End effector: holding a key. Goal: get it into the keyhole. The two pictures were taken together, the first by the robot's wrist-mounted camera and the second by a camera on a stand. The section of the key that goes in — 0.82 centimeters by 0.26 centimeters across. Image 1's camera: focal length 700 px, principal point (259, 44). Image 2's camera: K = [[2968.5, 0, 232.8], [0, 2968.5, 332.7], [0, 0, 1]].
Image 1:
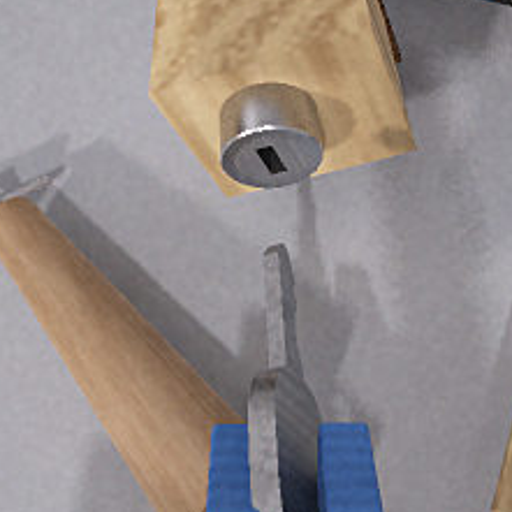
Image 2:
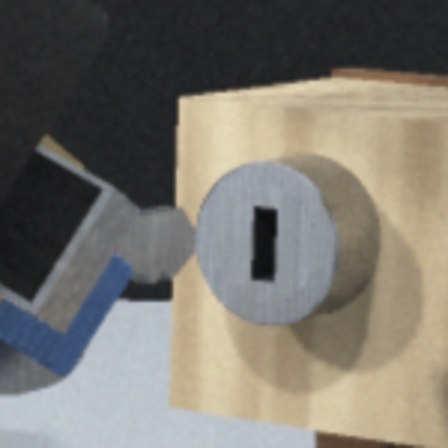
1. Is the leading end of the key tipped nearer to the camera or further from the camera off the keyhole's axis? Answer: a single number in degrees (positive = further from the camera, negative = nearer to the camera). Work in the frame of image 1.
0
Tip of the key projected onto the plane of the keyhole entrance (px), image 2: (271, 222)
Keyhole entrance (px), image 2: (264, 244)
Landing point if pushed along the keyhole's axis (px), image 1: (270, 151)
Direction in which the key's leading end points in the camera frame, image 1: [-0.05, -0.71, 0.71]
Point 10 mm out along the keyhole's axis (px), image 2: (222, 253)
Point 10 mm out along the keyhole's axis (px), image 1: (274, 206)

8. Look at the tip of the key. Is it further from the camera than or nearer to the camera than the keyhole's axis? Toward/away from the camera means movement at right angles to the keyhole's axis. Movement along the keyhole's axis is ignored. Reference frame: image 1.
Nearer

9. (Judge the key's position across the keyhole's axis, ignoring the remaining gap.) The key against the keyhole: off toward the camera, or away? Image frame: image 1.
toward the camera
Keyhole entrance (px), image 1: (271, 160)
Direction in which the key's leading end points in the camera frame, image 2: [0.50, -0.14, 0.86]
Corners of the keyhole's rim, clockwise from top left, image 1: (255, 149), (271, 145), (287, 170), (271, 174)
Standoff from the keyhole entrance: 19.8 mm
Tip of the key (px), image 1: (277, 248)
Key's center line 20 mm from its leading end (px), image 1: (287, 372)

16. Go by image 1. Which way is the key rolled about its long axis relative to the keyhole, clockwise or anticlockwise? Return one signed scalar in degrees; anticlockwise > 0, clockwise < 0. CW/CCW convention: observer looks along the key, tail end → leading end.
0
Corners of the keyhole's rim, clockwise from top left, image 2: (253, 205), (278, 208), (275, 282), (251, 279)
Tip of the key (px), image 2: (185, 240)
